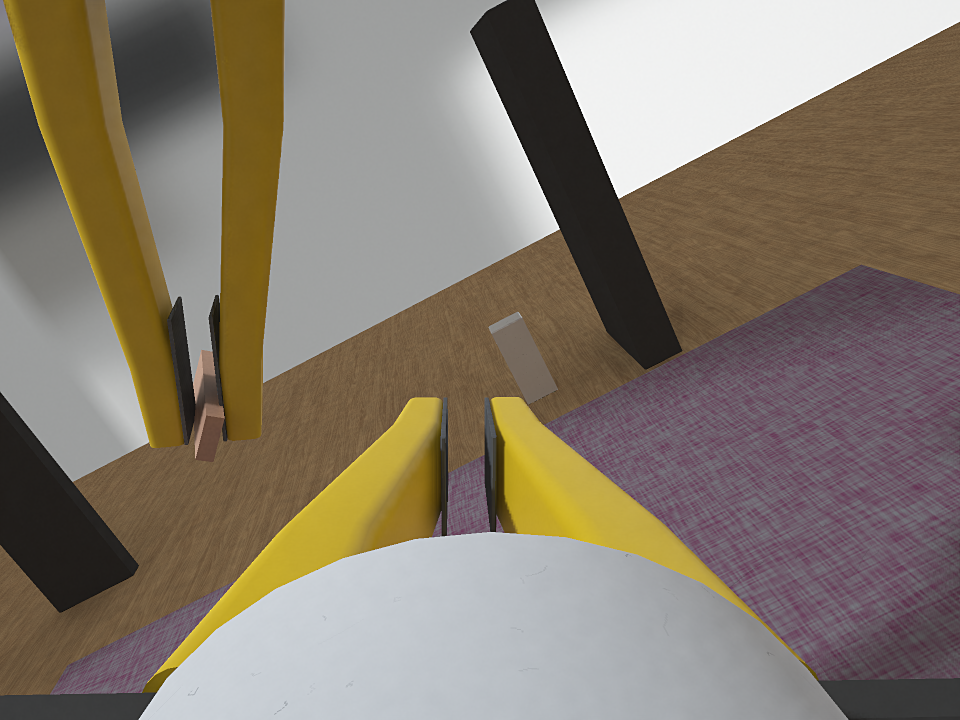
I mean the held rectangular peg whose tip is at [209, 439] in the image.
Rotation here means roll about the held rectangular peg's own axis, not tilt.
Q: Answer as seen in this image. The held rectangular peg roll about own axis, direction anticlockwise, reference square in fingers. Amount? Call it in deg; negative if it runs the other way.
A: -18

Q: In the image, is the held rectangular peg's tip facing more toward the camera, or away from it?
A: Toward
